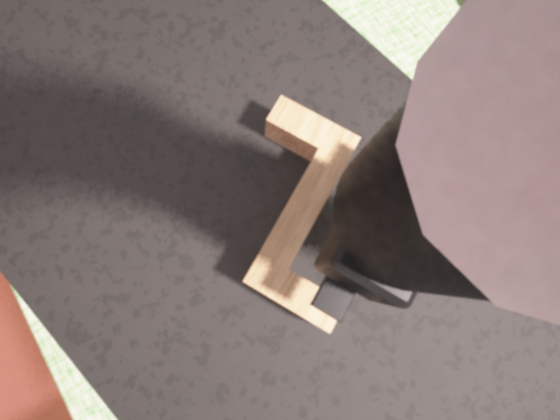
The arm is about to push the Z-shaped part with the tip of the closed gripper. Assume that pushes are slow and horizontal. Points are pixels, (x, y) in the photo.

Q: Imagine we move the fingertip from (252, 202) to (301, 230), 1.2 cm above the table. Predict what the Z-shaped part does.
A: It slides, and turns counterclockwise by about 10° (seen from above).
